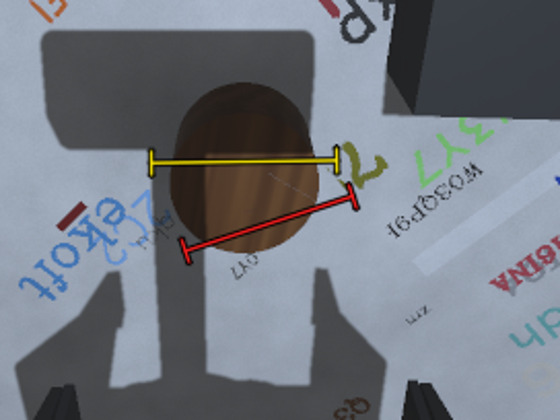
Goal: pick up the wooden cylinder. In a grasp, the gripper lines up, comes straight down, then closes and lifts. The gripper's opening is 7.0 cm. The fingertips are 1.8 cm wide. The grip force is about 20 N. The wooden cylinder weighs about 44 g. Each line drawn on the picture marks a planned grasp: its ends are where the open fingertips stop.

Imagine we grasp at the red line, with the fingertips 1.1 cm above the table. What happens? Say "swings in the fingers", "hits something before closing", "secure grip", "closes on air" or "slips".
slips
